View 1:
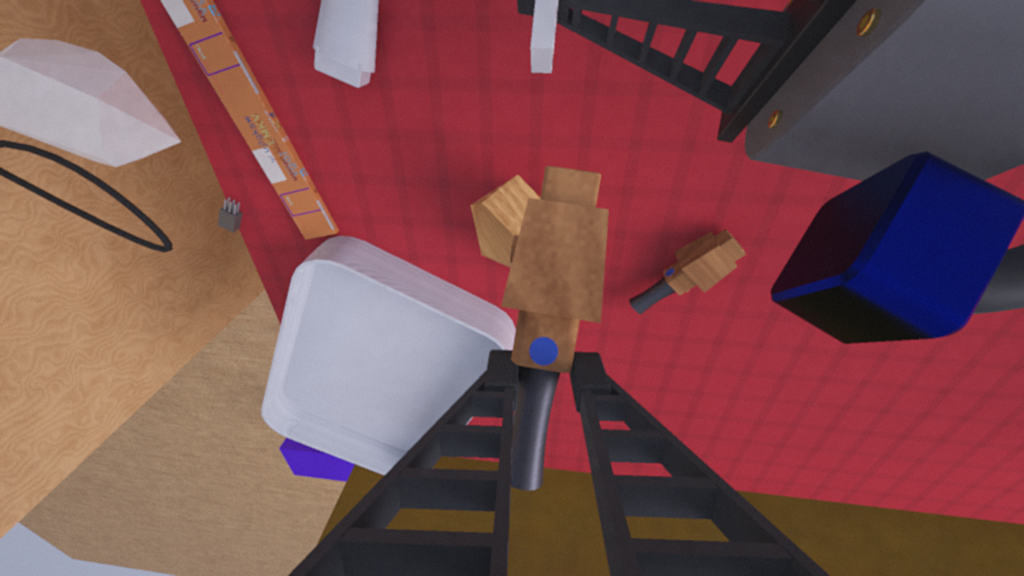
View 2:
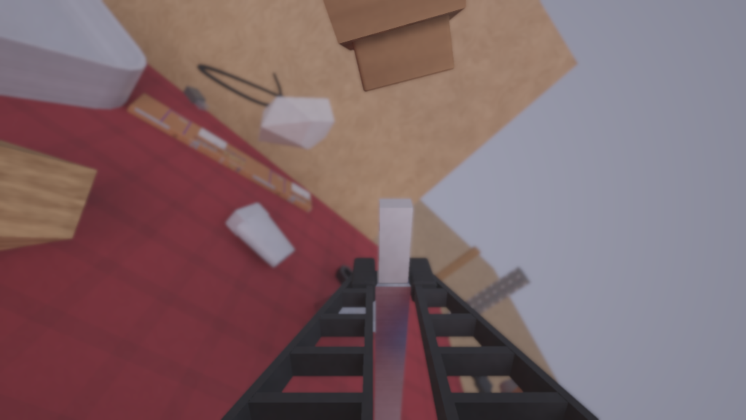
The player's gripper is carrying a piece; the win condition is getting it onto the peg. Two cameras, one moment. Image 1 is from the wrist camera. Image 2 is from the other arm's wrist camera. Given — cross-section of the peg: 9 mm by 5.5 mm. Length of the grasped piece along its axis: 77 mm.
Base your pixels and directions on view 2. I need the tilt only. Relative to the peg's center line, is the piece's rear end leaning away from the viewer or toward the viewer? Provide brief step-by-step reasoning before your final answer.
If it were straight, the piece would be seen about 85° from end-on
It's seen about 88° from end-on
Its rear end leans 88 - 85 = 3° away from the viewer, so its leading end points toward the viewer
Answer: Away
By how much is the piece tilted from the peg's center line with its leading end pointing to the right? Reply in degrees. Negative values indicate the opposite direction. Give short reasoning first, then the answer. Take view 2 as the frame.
Leading end at [406, 80]
10 mm back along its center line: [395, 21]
If it were straight, that would be at [409, 19]
The difference has a component of 13.5 px to the left
At about 5.61 px/mm, that's 13.5 / 5.61 = 2.4 mm
Its rear end leans asin(2.4 / 10) = 14° that way, so its leading end points to the right
Answer: 14
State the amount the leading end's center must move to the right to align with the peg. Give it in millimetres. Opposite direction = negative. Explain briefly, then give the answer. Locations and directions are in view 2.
Leading end at [406, 80], peg at [395, 203]
Gap along the axis ≈ 32.0 mm
Pushed straight on, it lands at [399, 222]
Its miss has a component of 4.4 px to the right
Scale that way ≈ 3.85 px/mm
Offset = 4.4 / 3.85 = 1.1 mm
Answer: -1.1
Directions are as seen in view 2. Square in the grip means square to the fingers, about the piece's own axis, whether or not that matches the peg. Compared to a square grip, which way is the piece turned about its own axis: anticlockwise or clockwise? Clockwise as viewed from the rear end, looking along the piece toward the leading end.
Anticlockwise
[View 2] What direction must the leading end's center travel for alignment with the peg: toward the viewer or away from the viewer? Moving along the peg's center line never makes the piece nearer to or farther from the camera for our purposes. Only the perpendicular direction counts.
Away
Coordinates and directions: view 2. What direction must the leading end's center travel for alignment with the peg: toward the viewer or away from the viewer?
Away
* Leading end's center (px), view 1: [570, 176]
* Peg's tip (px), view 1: [541, 60]
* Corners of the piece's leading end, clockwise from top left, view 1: [545, 164], [601, 173], [592, 186], [544, 179]
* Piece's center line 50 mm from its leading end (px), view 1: [538, 373]
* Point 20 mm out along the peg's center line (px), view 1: [534, 130]
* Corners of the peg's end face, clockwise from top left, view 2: [379, 198], [410, 198], [413, 207], [379, 207]
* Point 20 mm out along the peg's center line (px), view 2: [398, 129]
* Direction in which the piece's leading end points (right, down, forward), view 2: [0.23, 0.89, 0.40]
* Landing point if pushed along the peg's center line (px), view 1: [580, 61]
